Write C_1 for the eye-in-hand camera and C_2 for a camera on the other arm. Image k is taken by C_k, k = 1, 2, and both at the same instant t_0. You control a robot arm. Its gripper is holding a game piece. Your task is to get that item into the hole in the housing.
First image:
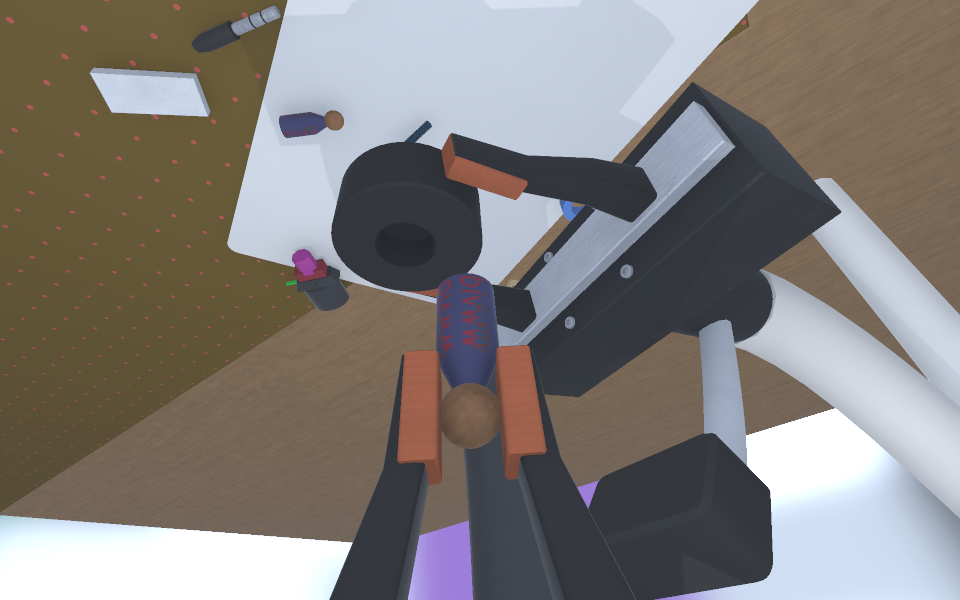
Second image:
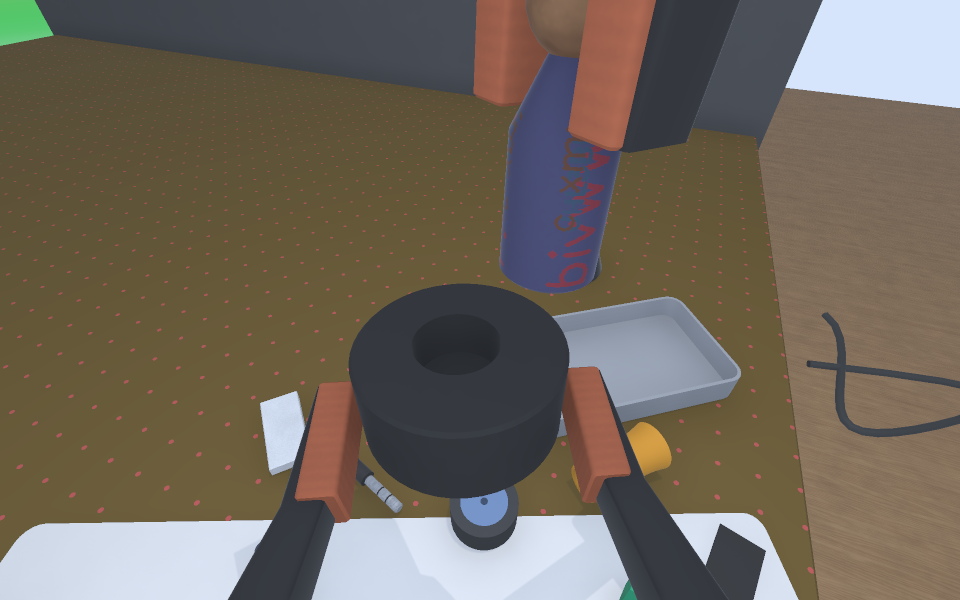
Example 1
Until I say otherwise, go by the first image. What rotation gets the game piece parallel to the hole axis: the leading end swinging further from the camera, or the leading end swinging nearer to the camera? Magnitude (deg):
3.1° nearer
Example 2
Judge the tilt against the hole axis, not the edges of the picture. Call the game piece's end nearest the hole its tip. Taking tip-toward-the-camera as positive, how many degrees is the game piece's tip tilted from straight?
-3.1 degrees
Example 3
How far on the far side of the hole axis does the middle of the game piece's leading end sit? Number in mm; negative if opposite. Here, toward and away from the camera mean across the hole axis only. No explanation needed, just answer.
-9
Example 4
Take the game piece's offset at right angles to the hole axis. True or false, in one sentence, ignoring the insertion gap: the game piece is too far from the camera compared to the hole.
False, it is not too far from the camera.
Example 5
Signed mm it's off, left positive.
-17 mm
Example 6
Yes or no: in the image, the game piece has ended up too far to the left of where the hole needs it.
No
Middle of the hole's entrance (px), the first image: [405, 246]
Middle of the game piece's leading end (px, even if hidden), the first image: [465, 292]
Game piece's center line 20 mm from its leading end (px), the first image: [467, 354]
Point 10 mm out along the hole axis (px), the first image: [403, 269]
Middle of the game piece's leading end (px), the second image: [546, 268]
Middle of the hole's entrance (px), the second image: [456, 342]
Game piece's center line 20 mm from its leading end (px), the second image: [564, 139]
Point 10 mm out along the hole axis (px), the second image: [454, 305]
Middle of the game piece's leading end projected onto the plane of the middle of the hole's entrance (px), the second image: [535, 381]
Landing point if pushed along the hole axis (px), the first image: [462, 226]
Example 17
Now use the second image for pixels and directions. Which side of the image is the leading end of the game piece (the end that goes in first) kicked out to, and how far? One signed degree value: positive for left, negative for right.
2.6°
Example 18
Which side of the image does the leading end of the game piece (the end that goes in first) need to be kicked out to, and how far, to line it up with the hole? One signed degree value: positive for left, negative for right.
-2.6°
